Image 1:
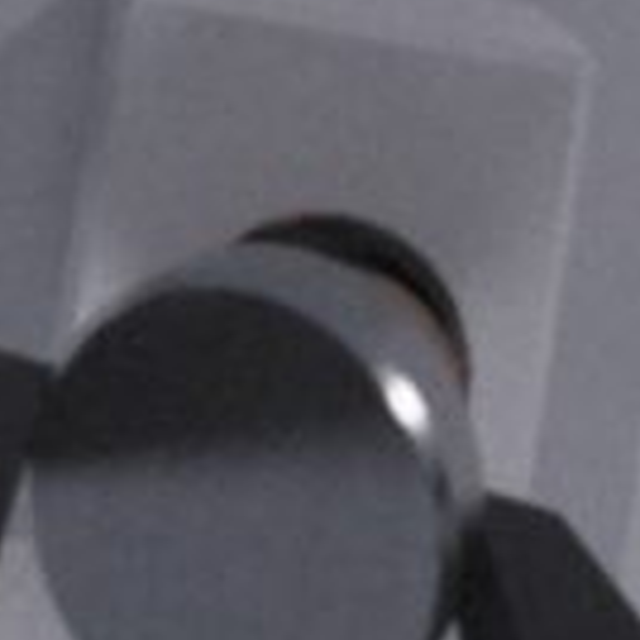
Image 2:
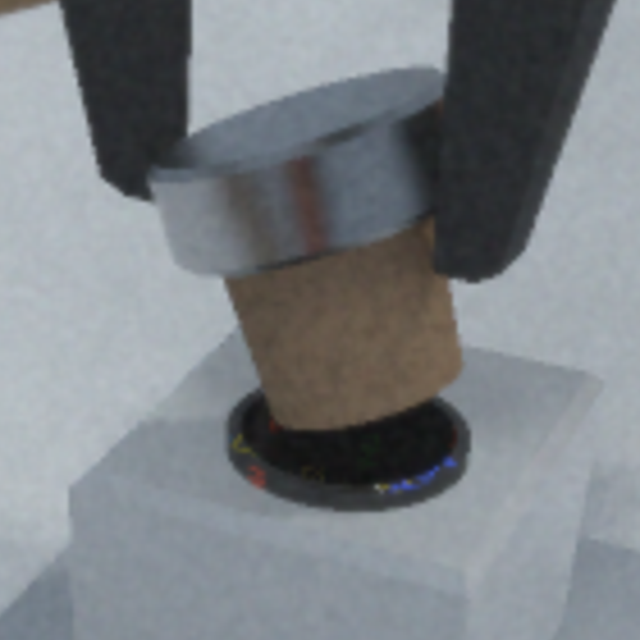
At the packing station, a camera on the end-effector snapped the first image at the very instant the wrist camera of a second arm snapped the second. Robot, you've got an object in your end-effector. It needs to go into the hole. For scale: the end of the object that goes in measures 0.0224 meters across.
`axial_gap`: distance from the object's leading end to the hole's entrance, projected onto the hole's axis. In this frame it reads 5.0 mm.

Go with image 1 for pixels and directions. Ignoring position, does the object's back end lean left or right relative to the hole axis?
Left
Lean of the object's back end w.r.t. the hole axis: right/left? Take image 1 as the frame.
Left
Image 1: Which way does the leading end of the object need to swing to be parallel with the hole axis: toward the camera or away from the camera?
Toward
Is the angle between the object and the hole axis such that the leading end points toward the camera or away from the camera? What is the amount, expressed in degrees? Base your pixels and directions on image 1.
Away, 9.0°
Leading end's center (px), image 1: (344, 392)
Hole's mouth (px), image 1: (322, 370)
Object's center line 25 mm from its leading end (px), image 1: (244, 495)
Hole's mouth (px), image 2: (348, 429)
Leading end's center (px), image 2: (366, 388)
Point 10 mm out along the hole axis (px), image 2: (355, 344)
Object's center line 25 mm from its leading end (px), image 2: (305, 156)
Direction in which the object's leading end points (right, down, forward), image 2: [0.30, 0.86, 0.42]
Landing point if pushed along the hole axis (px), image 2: (363, 430)
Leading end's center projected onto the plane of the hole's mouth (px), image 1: (340, 368)
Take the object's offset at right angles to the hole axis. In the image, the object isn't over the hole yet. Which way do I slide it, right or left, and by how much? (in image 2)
Left, 2 mm
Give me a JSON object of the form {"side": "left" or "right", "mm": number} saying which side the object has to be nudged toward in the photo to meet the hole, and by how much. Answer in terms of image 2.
{"side": "left", "mm": 2}
